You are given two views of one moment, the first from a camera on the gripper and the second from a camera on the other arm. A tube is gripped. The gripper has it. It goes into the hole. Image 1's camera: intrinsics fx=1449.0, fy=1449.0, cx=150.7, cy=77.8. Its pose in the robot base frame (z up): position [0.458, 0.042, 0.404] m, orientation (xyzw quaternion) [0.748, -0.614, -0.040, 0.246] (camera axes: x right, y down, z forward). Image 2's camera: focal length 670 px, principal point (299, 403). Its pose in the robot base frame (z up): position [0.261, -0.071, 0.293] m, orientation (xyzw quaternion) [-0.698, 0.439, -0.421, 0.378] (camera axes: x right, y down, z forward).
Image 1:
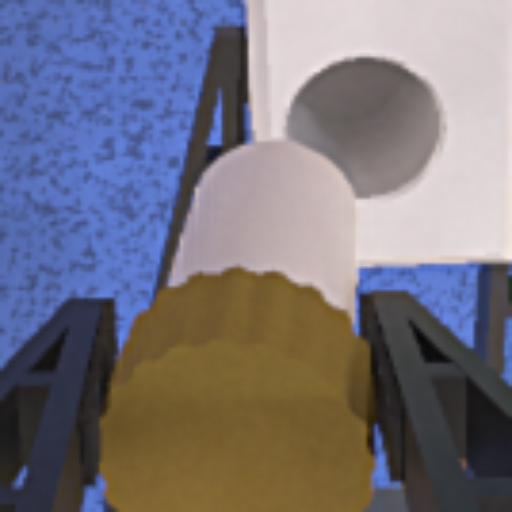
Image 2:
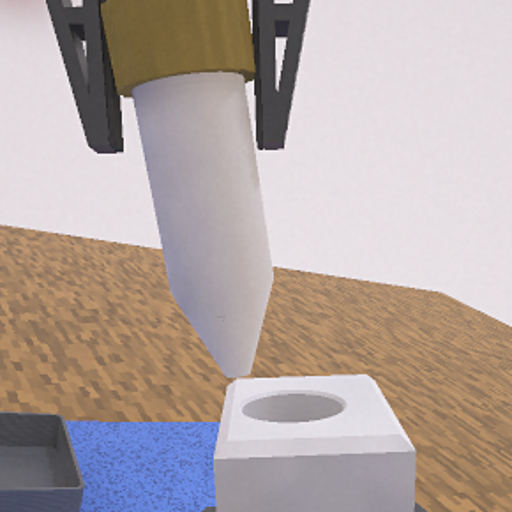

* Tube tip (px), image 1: (285, 156)
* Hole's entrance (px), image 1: (362, 131)
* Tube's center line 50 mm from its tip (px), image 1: (250, 360)
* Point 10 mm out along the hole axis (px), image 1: (370, 162)
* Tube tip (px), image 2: (238, 374)
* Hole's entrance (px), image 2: (292, 404)
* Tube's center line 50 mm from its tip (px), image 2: (192, 108)
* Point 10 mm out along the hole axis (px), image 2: (291, 357)
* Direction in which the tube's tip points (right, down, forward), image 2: [0.14, 0.95, 0.29]
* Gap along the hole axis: 6.9 mm
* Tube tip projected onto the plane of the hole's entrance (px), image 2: (239, 406)
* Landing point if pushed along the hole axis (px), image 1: (282, 135)

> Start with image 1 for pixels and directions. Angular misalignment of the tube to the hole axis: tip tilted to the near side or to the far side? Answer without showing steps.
Far side

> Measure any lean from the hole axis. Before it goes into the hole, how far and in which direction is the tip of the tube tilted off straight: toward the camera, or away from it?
2° away from the camera
